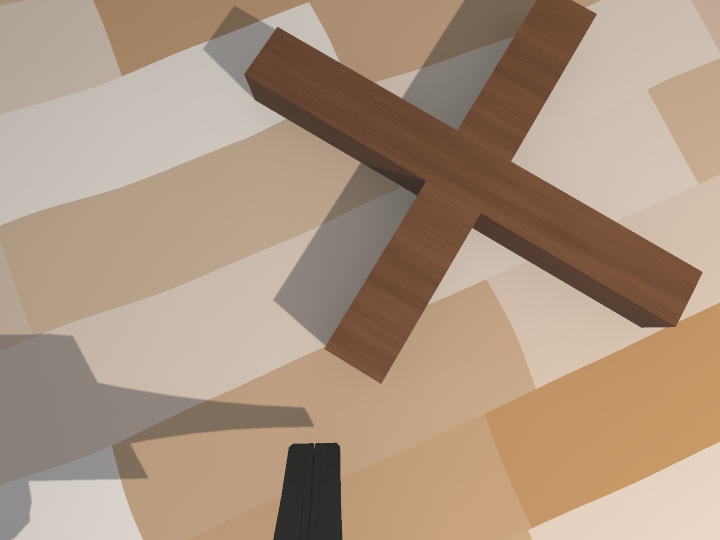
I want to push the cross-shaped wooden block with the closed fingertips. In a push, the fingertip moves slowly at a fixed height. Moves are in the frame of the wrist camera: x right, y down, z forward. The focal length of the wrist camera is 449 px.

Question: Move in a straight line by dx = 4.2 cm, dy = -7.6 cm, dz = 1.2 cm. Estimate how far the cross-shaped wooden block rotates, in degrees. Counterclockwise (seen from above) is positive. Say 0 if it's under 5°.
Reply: 0
